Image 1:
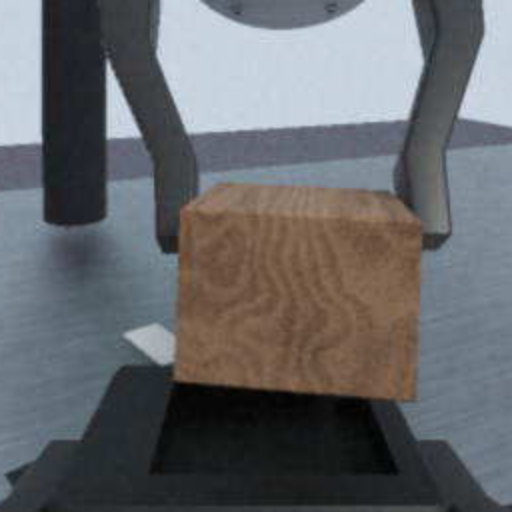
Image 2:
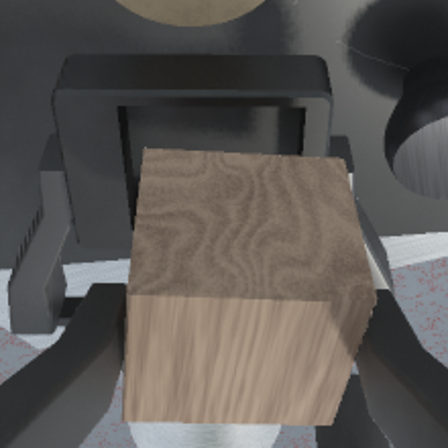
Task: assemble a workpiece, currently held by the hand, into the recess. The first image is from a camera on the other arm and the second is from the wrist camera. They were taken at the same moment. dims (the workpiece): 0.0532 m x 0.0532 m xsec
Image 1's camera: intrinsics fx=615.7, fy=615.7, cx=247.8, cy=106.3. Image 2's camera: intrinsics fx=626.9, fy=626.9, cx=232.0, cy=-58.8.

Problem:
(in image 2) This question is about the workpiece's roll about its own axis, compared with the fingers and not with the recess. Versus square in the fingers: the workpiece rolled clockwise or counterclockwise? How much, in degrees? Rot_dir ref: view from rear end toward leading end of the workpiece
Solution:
clockwise, 6 degrees
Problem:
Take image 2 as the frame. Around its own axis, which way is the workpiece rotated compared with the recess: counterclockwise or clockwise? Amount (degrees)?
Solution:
clockwise, 6 degrees
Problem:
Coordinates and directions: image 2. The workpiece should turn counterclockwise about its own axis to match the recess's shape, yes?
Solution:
yes
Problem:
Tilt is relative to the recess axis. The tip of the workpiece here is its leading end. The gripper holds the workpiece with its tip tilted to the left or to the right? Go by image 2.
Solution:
The tip is tilted to the left.
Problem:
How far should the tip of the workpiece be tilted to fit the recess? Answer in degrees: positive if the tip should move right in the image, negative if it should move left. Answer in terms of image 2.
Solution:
+2°
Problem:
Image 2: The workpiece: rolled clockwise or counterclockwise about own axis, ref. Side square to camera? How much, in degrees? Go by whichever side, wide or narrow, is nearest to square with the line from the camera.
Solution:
clockwise, 8 degrees
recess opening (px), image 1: (270, 413)
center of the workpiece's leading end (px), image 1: (295, 347)
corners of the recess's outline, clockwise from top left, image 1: (177, 369), (356, 369), (400, 475), (148, 475)
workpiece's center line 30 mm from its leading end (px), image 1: (300, 233)
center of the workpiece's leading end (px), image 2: (234, 218)
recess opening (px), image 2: (212, 172)
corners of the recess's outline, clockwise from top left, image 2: (116, 106), (306, 107), (296, 231), (131, 229)
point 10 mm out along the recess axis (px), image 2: (211, 200)
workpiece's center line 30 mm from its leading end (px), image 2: (238, 325)
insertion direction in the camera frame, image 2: [0.01, -0.48, 0.88]
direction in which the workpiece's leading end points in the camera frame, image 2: [-0.03, -0.48, 0.88]
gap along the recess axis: 17 mm
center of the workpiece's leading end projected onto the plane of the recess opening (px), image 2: (234, 170)
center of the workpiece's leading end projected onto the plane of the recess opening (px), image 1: (295, 411)
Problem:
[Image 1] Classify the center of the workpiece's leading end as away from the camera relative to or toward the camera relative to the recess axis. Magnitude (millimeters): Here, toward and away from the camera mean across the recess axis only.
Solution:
away, 1 mm
